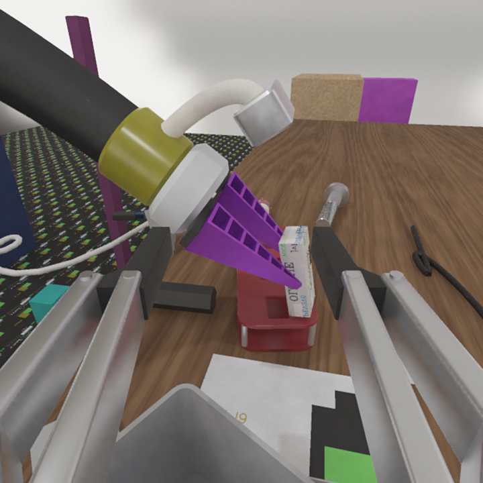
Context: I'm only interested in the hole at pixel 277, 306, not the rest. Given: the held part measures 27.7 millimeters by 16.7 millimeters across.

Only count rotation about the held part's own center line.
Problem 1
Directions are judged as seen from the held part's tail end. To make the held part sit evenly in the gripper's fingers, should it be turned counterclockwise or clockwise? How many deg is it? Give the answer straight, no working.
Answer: 7° counterclockwise

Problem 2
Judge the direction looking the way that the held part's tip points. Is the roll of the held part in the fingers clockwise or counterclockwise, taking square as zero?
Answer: Clockwise
